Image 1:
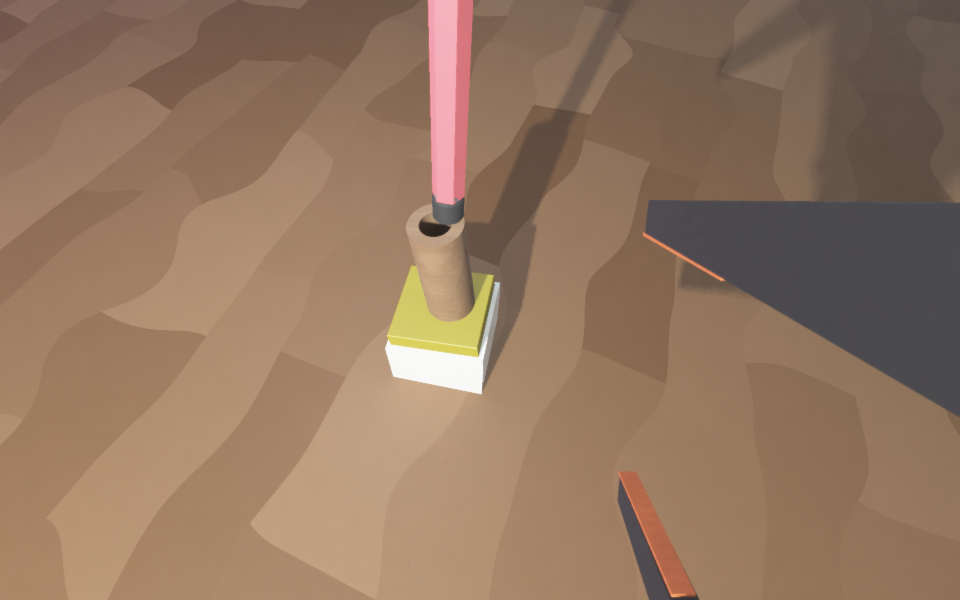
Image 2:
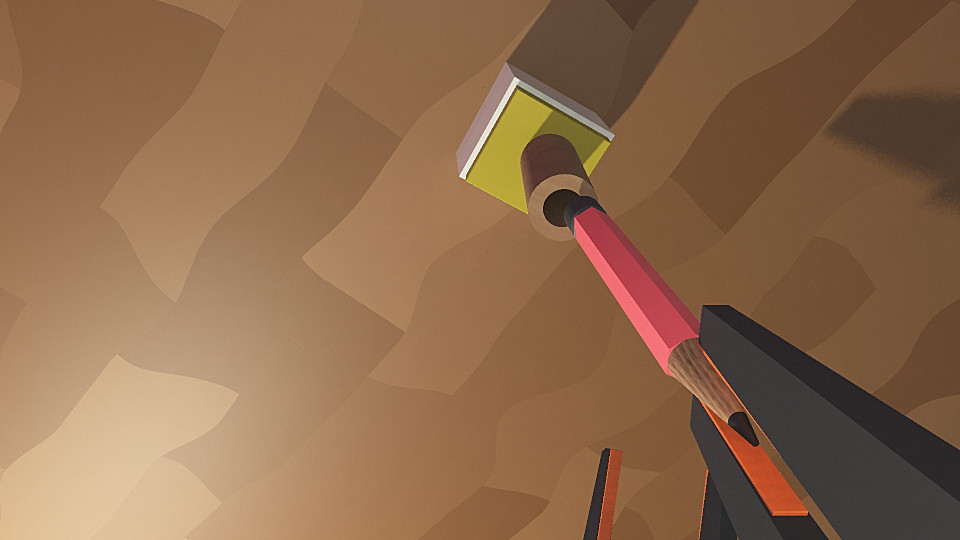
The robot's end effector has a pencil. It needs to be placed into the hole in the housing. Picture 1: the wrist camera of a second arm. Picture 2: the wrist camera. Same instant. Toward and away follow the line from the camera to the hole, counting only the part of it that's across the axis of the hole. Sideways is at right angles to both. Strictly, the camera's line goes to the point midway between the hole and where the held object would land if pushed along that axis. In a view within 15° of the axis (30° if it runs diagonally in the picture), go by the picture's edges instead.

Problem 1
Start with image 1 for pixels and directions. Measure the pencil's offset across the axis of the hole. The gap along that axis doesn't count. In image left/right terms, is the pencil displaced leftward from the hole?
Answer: No

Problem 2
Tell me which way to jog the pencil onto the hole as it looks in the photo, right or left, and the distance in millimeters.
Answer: Left, 4.7 millimeters

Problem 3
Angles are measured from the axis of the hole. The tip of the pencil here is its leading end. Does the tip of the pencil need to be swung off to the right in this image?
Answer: Yes.
